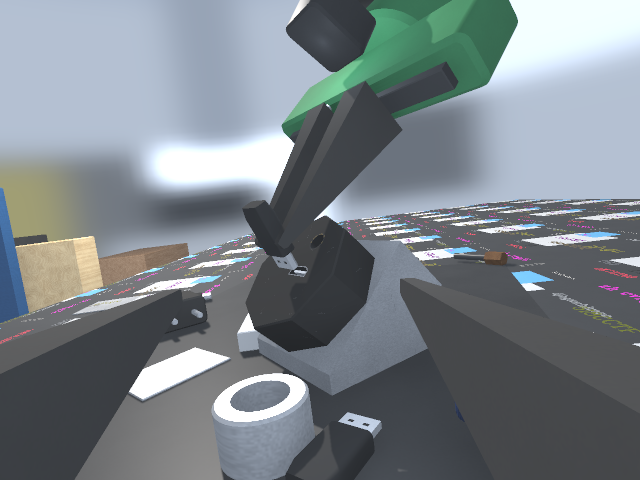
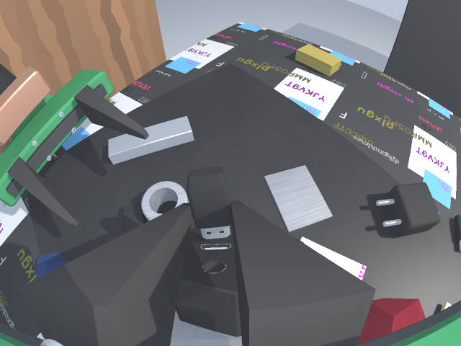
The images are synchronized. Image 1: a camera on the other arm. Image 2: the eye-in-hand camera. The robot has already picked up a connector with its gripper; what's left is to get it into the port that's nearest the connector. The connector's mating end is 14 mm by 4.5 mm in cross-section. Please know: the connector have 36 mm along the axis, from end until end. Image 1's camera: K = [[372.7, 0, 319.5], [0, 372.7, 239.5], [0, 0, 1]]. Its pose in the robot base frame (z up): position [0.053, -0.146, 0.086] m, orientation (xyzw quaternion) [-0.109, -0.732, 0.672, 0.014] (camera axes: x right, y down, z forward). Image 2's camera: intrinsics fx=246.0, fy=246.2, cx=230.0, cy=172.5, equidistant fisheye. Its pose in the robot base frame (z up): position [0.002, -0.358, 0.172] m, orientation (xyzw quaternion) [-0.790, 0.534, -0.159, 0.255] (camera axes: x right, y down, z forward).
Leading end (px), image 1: (289, 266)
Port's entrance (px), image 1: (298, 270)
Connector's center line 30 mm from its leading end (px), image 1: (260, 216)
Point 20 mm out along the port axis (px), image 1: (270, 247)
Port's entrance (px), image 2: (215, 246)
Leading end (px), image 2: (216, 235)
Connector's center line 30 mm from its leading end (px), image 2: (207, 184)
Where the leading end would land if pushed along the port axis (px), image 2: (217, 245)
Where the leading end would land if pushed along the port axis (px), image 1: (297, 272)

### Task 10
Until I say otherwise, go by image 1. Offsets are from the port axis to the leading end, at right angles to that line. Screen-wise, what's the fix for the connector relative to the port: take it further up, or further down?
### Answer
Take it further up on the screen.

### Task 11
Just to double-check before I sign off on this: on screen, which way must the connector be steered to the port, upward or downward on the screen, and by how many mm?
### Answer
Upward, 1.2 mm

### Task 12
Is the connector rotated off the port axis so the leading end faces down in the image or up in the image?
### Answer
Down

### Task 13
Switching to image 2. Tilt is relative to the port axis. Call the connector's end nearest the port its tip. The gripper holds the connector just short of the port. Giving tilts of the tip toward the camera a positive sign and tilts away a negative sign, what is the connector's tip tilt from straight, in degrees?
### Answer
-18.3°

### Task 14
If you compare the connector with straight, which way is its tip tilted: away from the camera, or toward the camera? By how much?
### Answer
Away from the camera, 18.3 degrees
